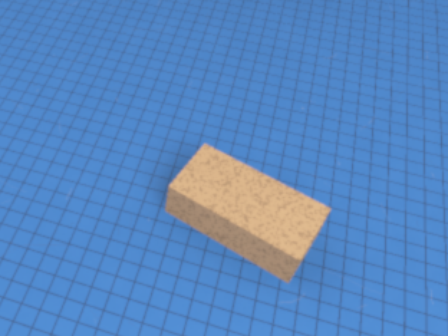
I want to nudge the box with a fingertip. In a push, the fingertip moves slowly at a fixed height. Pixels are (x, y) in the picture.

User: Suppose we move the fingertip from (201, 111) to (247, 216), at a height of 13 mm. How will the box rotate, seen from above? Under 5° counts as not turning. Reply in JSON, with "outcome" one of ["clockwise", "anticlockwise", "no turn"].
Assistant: {"outcome": "anticlockwise"}
